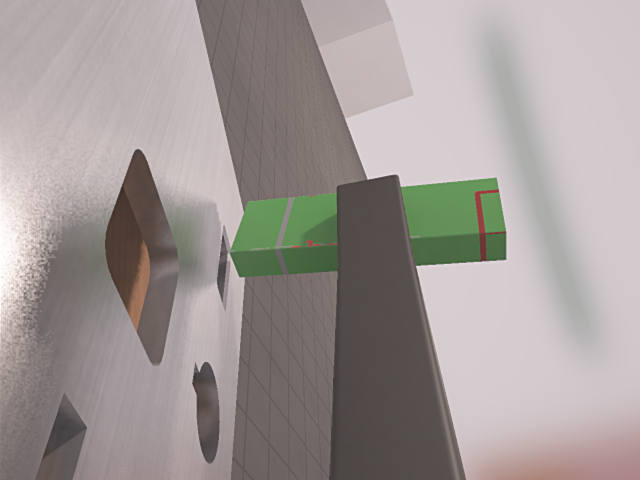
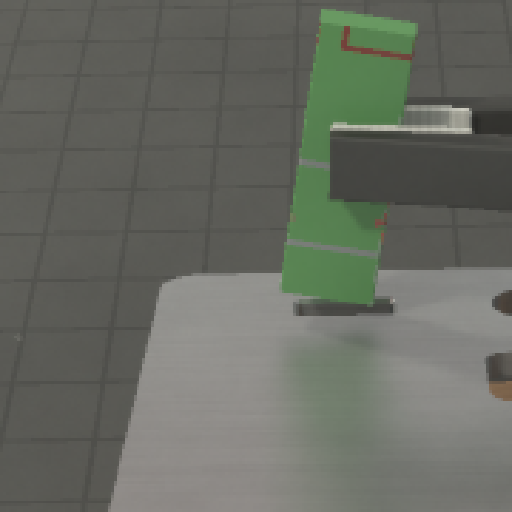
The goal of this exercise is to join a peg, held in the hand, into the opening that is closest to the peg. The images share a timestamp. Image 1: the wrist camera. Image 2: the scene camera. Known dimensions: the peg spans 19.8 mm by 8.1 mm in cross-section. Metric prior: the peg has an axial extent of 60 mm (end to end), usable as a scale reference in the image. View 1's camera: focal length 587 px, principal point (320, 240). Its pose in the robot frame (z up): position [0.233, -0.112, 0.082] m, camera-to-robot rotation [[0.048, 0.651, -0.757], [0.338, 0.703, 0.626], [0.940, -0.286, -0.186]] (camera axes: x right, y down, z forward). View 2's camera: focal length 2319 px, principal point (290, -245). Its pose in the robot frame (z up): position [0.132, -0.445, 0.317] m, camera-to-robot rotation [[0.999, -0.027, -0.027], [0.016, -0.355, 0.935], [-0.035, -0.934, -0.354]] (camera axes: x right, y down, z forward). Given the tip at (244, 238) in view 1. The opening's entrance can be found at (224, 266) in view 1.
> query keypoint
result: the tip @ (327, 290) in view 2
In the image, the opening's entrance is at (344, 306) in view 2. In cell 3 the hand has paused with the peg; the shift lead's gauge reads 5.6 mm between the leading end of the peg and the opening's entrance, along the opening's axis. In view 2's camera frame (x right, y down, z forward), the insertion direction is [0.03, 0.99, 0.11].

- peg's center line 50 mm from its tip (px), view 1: (454, 221)
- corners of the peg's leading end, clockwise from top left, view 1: (248, 200), (257, 225), (239, 278), (229, 252)
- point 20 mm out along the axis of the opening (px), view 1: (305, 258)
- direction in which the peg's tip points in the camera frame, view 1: [-0.97, 0.08, 0.23]
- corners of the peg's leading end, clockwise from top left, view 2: (281, 274), (373, 288), (373, 306), (279, 291)
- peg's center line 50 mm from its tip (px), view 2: (361, 68)
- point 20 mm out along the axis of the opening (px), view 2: (342, 215)
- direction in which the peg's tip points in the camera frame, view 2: [-0.14, 0.96, 0.23]
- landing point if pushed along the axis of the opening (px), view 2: (327, 315)
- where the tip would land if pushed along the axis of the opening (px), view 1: (221, 240)
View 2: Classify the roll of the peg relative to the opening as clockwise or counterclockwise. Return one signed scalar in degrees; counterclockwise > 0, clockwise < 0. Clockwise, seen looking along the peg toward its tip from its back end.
-1
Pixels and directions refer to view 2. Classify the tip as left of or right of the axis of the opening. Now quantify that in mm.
left, 4 mm
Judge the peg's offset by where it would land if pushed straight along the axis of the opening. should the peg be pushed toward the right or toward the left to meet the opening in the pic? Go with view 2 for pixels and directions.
toward the right
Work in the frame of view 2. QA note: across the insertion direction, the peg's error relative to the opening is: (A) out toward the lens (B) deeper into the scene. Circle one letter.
A
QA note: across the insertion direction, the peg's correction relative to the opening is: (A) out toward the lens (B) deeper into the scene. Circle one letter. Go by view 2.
B
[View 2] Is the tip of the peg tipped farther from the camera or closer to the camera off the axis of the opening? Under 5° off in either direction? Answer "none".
farther
